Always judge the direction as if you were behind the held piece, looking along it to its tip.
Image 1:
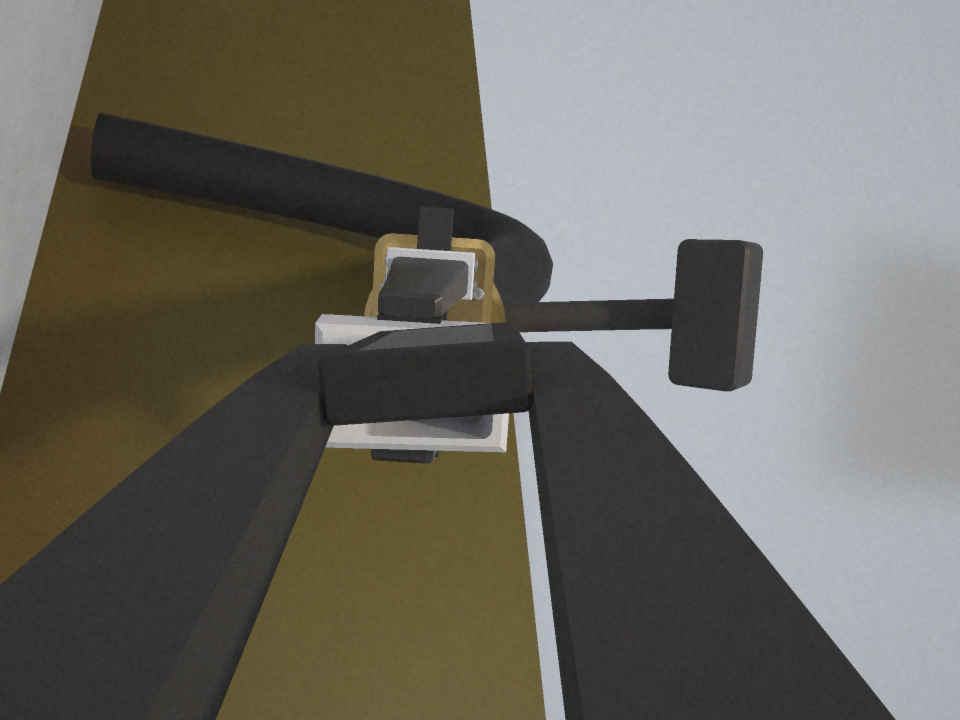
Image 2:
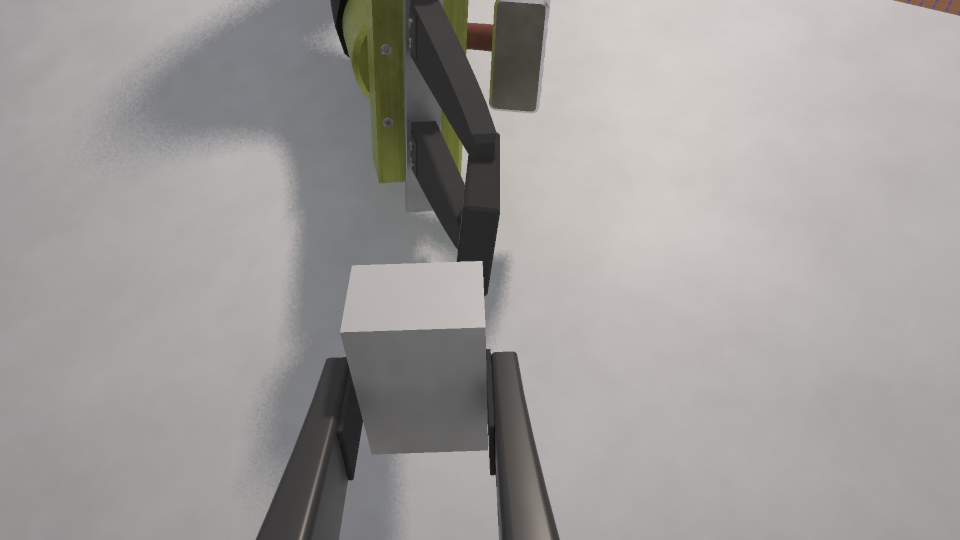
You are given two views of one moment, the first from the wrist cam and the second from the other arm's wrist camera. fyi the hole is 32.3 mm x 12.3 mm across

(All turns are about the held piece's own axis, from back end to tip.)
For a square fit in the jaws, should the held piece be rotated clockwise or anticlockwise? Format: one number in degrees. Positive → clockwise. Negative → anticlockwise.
3.5
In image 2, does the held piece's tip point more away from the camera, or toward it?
Toward
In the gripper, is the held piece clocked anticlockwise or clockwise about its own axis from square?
Anticlockwise
